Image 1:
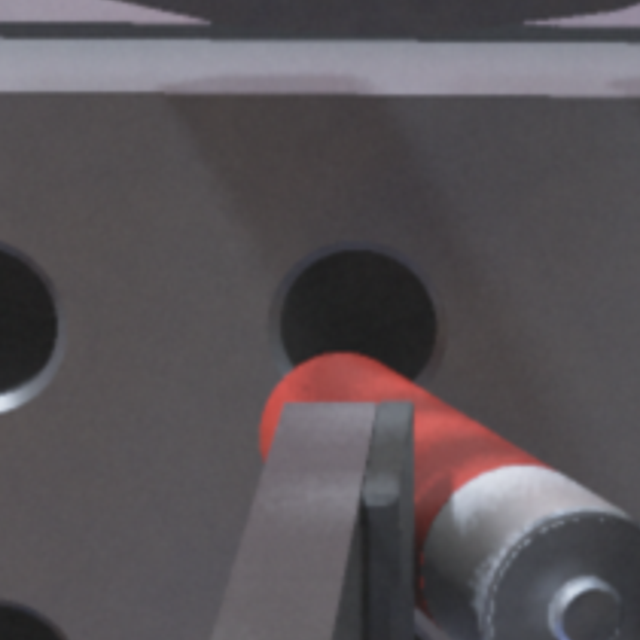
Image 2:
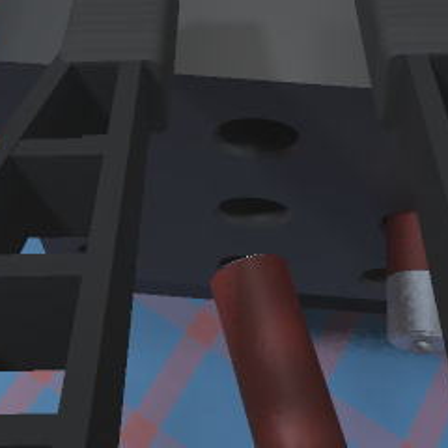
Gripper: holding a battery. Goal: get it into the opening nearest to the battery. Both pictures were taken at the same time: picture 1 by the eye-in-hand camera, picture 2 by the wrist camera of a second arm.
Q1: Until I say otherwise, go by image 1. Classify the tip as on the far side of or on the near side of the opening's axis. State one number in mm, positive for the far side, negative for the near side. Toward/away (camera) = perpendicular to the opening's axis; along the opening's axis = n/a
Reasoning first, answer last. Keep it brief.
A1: Image 1: tip at (336, 432), opening at (357, 329)
Image 2: tip at (247, 271), opening at (258, 139)
Let g be the gap along the axis, d the offset away from image 1's camera, and s the offset to the right in image 1
s ≈ 0.5 mm
In image 1 it looks 6.8 mm out along the axis: 0.25 g + 0.97 d = 6.8
In image 2 it looks 17.4 mm out along the axis: 0.9 g + 0.43 d + 0.12 s = 17.4
Solving: g = 18.2 mm, d = 2.3 mm
Answer: 2.3
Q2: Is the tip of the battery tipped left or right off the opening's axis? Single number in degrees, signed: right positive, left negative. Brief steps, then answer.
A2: Tip at (336, 432)
30 mm back along its center line: (488, 543)
If it were straight, that would be at (294, 589)
The difference has a component of 174.7 px right
At about 18.49 px/mm, that's 174.7 / 18.49 = 9.4 mm
Its back end leans asin(9.4 / 30) = 18° that way, so its tip points left
Answer: -18
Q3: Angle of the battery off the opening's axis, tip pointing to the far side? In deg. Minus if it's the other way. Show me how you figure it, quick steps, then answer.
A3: Tip at (336, 432)
30 mm back along its center line: (488, 543)
If it were straight, that would be at (294, 589)
The difference has a component of 83.3 px to the near side
At about 17.44 px/mm, that's 83.3 / 17.44 = 4.8 mm
Its back end leans asin(4.8 / 30) = 9° that way, so its tip points to the far side
Answer: 9
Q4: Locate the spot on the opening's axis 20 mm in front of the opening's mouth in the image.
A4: (336, 405)
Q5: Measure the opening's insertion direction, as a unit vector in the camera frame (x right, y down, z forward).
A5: [0.03, -0.30, 0.95]
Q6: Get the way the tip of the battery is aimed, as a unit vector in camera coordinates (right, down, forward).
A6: [-0.32, -0.21, 0.92]
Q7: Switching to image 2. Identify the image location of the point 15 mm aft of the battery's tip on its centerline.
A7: (281, 384)
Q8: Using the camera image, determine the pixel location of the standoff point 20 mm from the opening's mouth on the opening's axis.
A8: (248, 278)
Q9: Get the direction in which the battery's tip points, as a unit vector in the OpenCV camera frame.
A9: [-0.27, -0.75, 0.61]
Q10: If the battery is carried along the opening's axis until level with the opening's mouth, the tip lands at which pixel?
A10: (256, 146)
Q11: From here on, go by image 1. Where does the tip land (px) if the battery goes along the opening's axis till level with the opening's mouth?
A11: (356, 360)
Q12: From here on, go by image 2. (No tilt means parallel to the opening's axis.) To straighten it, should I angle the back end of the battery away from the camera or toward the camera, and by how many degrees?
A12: Away from the camera, 4 degrees
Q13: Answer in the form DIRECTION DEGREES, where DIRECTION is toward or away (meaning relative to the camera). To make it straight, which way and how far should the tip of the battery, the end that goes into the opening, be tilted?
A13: toward 4
